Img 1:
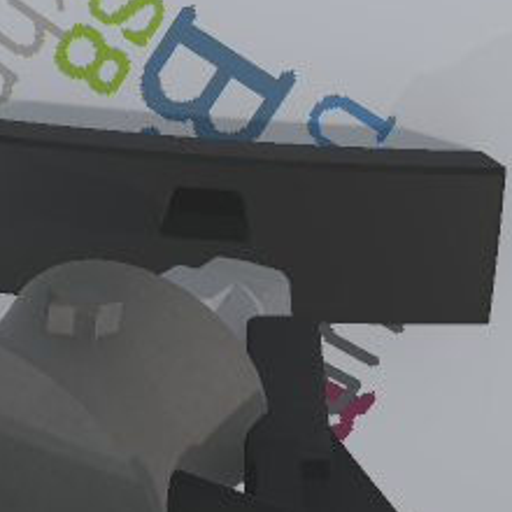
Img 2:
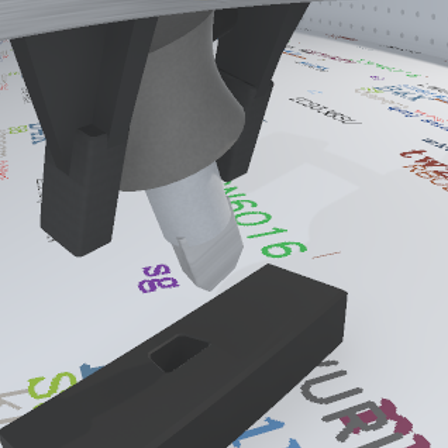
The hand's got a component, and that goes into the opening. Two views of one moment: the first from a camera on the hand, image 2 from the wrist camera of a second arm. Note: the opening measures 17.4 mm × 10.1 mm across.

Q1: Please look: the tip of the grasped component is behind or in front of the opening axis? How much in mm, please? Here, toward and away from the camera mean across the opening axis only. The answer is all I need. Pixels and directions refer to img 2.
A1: Behind, 4 mm
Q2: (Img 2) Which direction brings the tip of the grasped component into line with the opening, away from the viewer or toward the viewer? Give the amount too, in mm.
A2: Toward, 4 mm
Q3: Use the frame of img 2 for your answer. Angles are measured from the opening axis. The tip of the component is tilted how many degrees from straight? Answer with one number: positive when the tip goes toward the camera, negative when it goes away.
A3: -16.7°
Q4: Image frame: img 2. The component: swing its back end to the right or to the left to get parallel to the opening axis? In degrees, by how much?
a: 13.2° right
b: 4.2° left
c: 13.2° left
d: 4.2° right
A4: a
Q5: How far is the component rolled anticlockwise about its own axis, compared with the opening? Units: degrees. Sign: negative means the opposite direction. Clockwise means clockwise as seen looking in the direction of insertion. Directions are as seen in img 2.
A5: -6.0
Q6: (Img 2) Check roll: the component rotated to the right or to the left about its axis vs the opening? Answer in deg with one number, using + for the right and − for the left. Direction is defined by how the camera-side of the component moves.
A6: -6.0
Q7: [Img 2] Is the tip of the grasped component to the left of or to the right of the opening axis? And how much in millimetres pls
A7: Right, 12 mm
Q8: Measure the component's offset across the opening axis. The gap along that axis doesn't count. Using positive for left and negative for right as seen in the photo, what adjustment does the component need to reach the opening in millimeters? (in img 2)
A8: +12 mm
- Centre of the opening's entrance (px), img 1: x=204, y=215
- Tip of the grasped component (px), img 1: x=259, y=281
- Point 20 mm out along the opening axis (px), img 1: x=196, y=243
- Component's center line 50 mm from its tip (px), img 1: x=104, y=404
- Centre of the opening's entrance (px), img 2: x=177, y=350
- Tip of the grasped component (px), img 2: x=215, y=274
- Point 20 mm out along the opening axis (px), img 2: x=172, y=289
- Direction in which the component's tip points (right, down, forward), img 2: [0.23, 0.72, 0.65]
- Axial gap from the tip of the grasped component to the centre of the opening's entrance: 21 mm
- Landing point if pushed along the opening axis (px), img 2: x=217, y=339
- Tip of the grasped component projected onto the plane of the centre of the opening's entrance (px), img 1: x=259, y=246
